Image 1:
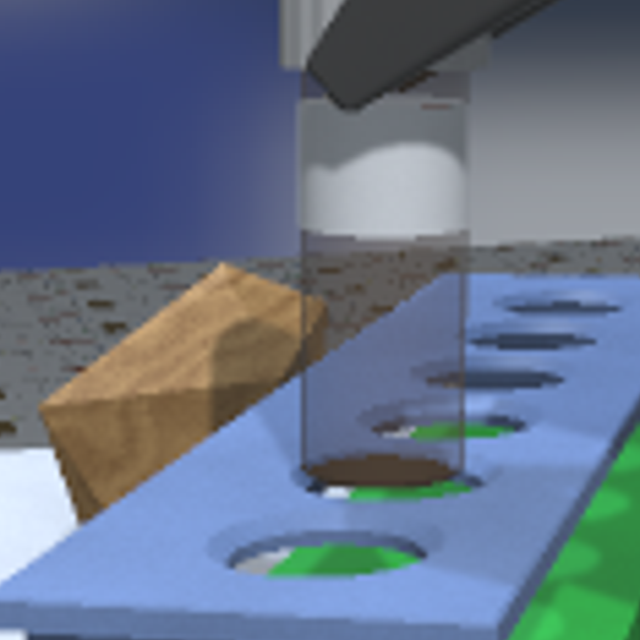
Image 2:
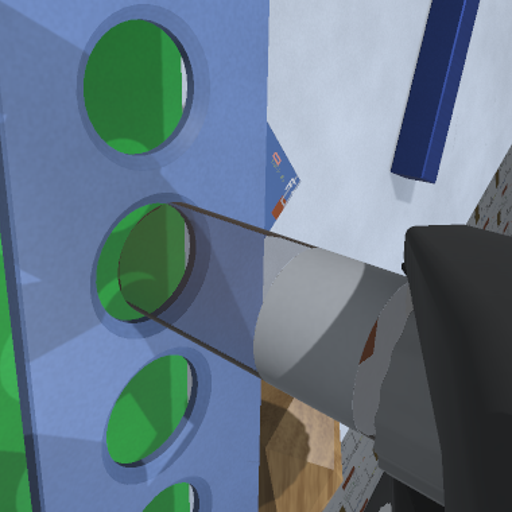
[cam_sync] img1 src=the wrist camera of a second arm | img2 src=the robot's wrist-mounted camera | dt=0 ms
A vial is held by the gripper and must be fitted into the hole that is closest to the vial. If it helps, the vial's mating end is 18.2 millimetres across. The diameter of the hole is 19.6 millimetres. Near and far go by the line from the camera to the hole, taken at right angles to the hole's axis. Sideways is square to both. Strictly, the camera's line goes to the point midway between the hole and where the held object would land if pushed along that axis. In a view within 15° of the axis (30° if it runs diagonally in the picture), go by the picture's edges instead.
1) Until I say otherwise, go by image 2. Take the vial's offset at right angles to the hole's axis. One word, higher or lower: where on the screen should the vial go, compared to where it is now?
lower

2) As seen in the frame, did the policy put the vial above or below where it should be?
Above

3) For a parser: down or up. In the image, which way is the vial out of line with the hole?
up
